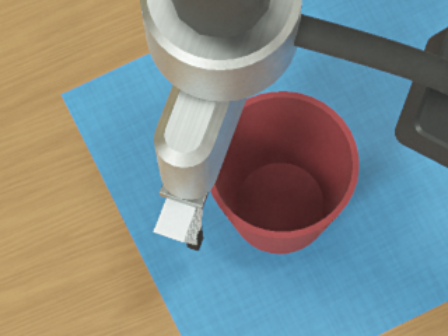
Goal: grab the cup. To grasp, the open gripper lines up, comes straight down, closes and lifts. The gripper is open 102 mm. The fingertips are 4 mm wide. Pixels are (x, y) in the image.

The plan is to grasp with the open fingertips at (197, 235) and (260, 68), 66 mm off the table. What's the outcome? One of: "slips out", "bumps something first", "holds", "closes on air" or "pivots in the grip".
slips out
